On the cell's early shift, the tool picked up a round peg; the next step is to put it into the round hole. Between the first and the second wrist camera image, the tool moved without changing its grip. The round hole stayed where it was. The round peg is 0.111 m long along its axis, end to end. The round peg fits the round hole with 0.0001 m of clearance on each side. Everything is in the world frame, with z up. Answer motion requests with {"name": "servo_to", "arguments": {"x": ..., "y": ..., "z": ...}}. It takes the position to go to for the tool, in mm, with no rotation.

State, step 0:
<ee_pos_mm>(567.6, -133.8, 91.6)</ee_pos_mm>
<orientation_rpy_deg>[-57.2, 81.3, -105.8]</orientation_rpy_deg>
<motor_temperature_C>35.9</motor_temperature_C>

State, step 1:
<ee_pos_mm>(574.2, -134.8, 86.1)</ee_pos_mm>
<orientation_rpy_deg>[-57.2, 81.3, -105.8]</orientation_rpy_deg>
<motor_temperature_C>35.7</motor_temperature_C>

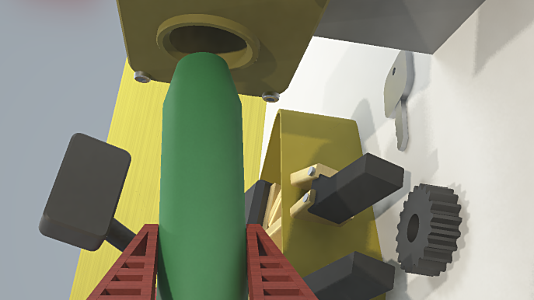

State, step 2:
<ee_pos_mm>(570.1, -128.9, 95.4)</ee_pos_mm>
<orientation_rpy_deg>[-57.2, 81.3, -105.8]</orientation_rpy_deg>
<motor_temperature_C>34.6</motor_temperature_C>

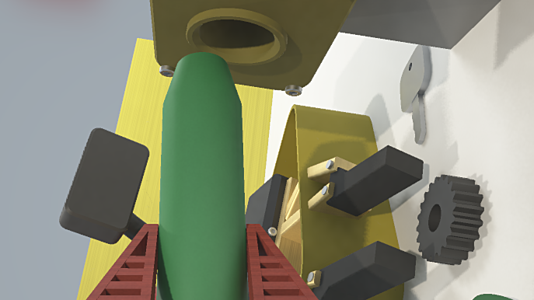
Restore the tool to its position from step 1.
{"name": "servo_to", "arguments": {"x": 574.2, "y": -134.8, "z": 86.1}}
